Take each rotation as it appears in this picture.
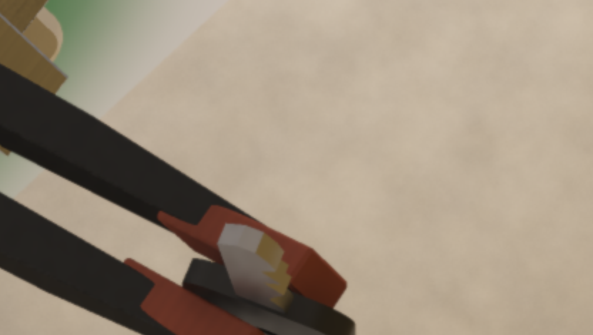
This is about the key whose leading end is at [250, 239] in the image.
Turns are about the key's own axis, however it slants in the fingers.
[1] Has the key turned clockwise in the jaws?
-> no
